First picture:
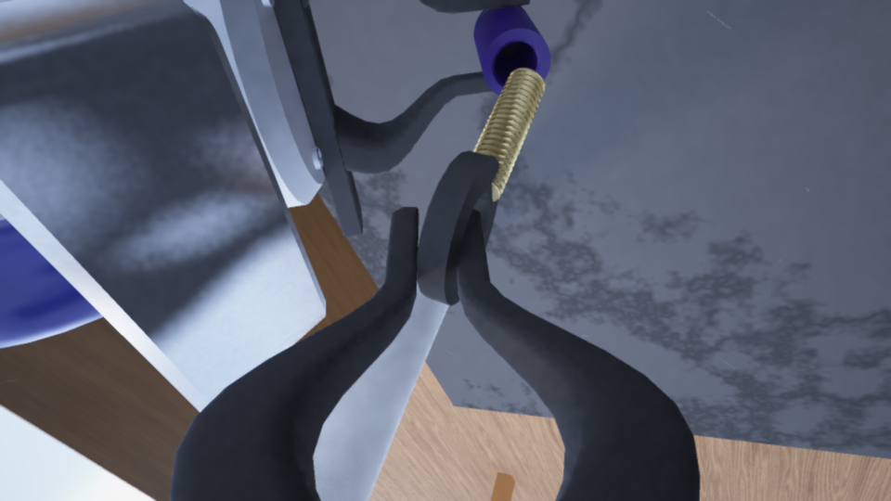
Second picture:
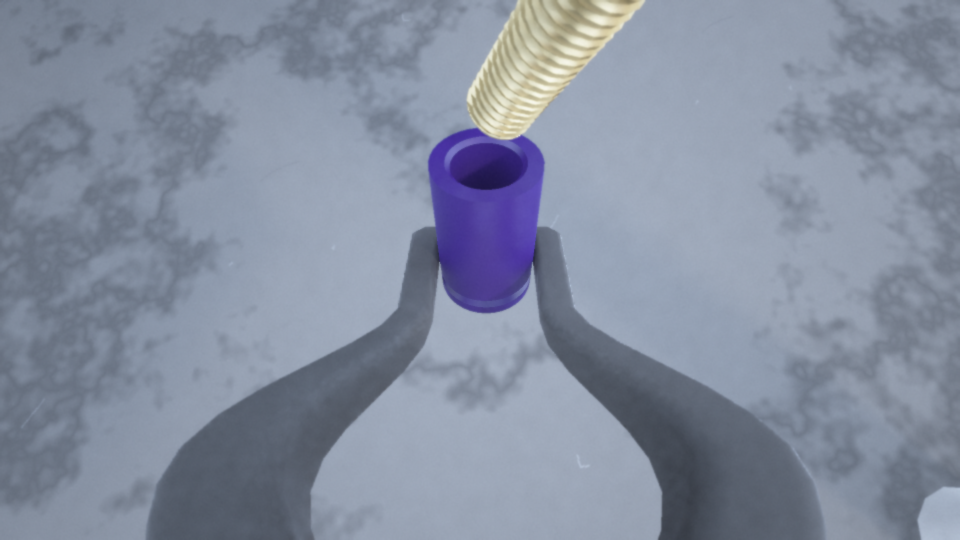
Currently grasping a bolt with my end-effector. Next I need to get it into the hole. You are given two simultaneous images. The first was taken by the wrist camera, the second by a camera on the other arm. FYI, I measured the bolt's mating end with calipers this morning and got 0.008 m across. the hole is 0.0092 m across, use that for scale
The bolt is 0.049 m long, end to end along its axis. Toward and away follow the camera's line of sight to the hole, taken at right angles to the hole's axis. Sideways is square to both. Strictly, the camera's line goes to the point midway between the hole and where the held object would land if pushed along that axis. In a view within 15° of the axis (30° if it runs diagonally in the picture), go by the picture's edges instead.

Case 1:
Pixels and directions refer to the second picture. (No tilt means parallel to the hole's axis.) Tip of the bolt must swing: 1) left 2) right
2
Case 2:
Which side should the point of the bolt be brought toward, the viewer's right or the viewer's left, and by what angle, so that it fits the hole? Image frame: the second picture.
The viewer's right, 21°
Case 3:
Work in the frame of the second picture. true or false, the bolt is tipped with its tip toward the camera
false
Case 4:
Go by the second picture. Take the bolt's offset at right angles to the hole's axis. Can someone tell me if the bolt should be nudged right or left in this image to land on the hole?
It should be nudged left.
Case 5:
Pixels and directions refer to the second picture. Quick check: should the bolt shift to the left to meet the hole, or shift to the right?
It should shift to the left.
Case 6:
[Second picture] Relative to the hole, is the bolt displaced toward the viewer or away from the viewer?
Away from the viewer
